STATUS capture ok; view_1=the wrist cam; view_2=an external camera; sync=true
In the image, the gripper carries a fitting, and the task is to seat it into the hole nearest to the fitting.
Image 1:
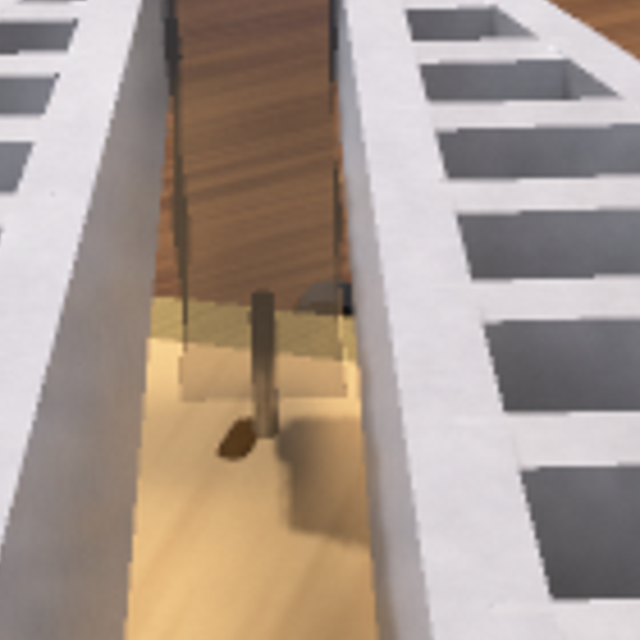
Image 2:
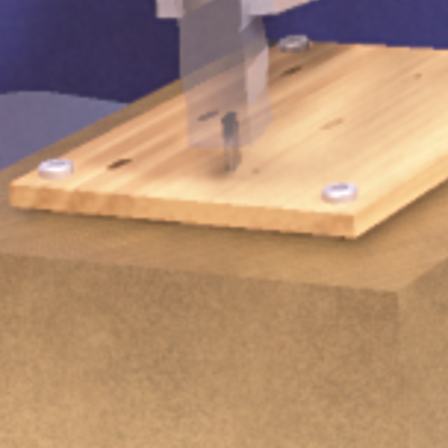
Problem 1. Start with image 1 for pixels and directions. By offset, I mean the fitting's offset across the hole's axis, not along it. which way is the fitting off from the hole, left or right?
right
